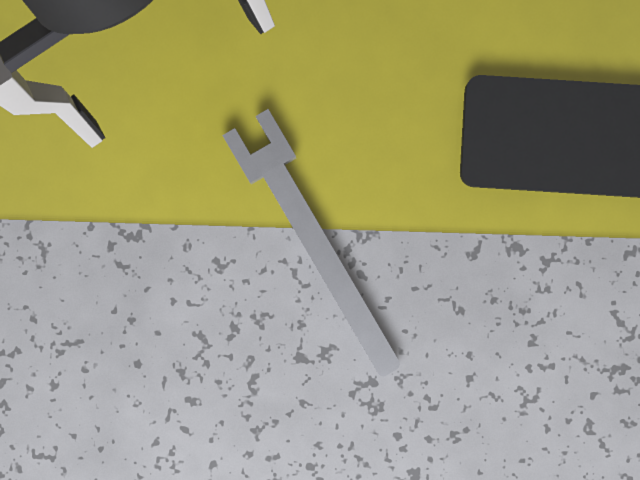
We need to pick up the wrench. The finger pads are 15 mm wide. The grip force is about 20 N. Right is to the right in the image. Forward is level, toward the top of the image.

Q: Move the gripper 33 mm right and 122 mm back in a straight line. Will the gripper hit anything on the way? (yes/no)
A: no
